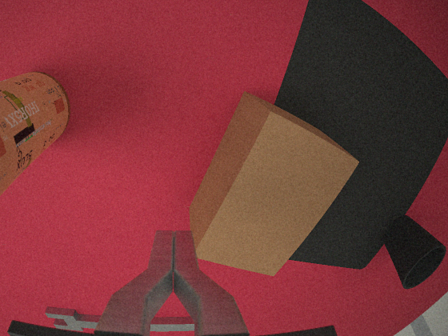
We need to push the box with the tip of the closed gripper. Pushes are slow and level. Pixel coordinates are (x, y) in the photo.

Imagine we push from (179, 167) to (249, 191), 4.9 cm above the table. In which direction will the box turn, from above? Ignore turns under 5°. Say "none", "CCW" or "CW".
none
